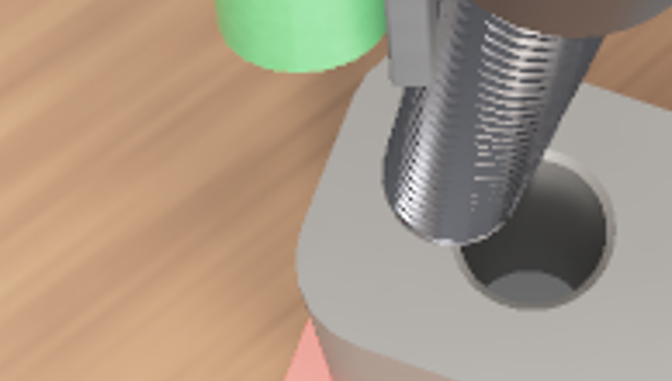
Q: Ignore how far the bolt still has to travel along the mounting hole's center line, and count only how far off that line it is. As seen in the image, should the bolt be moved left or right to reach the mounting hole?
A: Right
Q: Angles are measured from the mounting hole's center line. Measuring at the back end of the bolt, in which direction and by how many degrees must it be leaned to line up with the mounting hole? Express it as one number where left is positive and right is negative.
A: +8°
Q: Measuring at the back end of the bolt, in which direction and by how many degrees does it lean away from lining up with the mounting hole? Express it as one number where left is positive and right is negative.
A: -8°
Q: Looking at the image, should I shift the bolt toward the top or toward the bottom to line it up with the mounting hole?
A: Shift it toward the top of the image.
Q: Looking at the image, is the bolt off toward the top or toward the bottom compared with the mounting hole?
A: It's off toward the bottom of the image.
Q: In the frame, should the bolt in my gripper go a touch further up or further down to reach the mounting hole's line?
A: up
